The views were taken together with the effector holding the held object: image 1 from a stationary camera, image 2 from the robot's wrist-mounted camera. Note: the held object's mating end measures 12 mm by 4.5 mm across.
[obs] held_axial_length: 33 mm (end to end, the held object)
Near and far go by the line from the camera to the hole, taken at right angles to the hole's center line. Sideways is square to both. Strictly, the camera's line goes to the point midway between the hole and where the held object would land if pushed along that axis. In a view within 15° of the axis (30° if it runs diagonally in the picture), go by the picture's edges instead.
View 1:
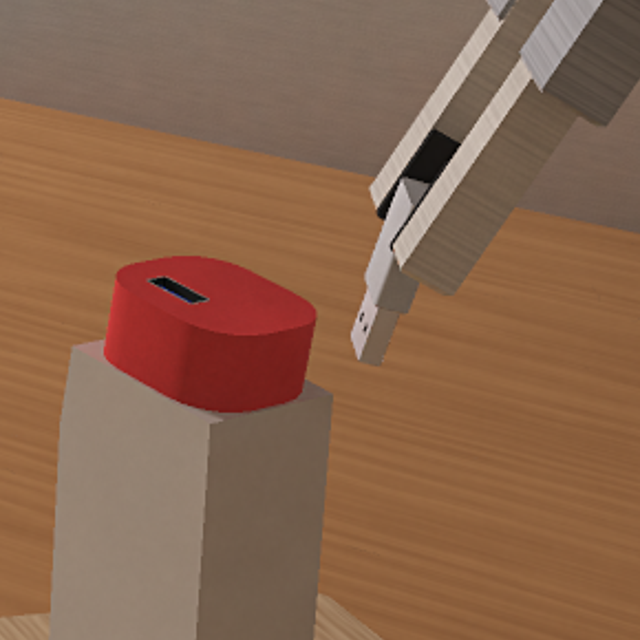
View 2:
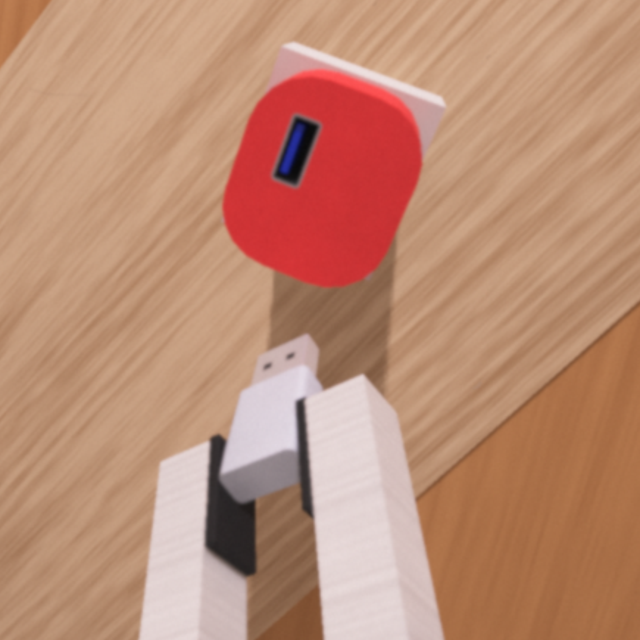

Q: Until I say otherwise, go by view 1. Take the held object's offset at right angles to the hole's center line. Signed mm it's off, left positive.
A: -37.8 mm
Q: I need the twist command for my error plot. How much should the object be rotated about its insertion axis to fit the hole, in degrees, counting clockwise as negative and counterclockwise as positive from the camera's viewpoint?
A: 39°
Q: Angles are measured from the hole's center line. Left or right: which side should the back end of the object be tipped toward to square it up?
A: Left
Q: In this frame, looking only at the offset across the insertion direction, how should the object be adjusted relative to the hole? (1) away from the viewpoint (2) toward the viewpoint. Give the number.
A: 1
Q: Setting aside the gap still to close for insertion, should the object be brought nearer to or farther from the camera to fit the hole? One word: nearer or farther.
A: farther
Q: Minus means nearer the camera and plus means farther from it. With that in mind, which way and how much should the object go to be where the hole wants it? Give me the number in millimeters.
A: +15.6 mm
